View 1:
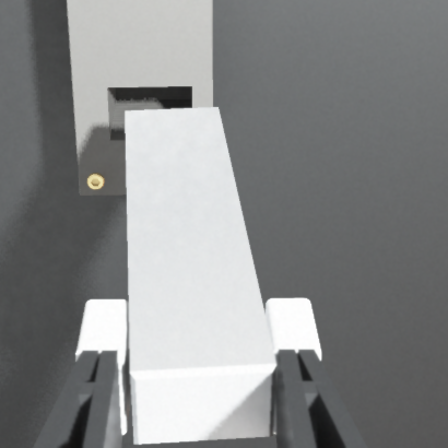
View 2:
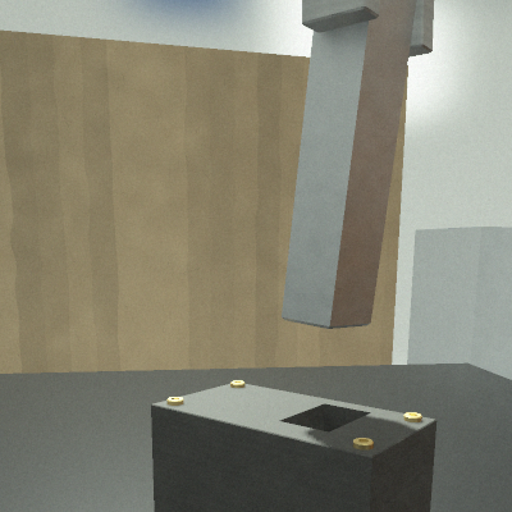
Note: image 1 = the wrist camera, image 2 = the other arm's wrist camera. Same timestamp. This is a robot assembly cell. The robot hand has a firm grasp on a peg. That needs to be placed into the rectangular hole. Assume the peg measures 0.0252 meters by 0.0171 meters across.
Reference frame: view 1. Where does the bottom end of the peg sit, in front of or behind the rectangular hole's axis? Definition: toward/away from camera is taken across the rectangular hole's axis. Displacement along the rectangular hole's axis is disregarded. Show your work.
View 1: leading end at (172, 135), rectangular hole at (150, 113)
View 2: leading end at (327, 323), rectangular hole at (326, 416)
Let g be the gap along the axis, d the offset away from view 1's camera, and s the offset to the right in view 1
s ≈ 6.4 mm
In view 1 it looks 5.6 mm out along the axis: 0.39 g + 0.92 d - 0.03 s = 5.6
In view 2 it looks 28.9 mm out along the axis: 0.96 g - 0.16 d + 0.23 s = 28.9
Solving: g = 27.7 mm, d = -5.4 mm
Final answer: in front

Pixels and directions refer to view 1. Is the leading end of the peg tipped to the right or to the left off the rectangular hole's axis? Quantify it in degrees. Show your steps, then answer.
Leading end at (172, 135)
50 mm back along its center line: (184, 239)
If it were straight, that would be at (171, 225)
The difference has a component of 13.1 px to the right
At about 4.44 px/mm, that's 13.1 / 4.44 = 3.0 mm
Its rear end leans asin(3.0 / 50) = 3° that way, so its leading end points to the left
Final answer: left, 3°

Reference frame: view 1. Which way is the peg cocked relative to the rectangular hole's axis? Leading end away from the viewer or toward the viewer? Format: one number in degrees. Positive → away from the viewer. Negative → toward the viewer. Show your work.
Leading end at (172, 135)
50 mm back along its center line: (184, 239)
If it were straight, that would be at (171, 225)
The difference has a component of 14.1 px away from the viewer
At about 3.88 px/mm, that's 14.1 / 3.88 = 3.6 mm
Its rear end leans asin(3.6 / 50) = 4° that way, so its leading end points toward the viewer
Final answer: -4

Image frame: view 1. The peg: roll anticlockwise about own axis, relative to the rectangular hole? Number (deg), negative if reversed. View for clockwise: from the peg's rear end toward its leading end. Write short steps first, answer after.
Across its leading end, its midline runs from (129, 137) to (214, 133)
Matched to the rectangular hole, that would run from (129, 137) to (214, 133)
So it's rolled about 0°
Final answer: 0

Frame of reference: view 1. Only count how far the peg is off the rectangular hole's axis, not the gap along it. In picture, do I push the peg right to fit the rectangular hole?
No

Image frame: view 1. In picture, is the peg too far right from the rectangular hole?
Yes
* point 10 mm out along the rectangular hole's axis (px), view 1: (149, 126)
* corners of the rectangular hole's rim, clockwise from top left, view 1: (107, 87), (192, 86), (192, 139), (109, 140)
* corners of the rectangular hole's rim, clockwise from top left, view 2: (278, 420), (324, 403), (371, 412), (328, 432)
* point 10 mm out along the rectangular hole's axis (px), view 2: (327, 384)
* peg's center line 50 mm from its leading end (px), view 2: (348, 153)
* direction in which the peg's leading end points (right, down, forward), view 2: [-0.11, 0.97, 0.21]
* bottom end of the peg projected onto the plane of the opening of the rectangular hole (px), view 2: (324, 409)
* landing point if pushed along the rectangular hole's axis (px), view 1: (172, 98)
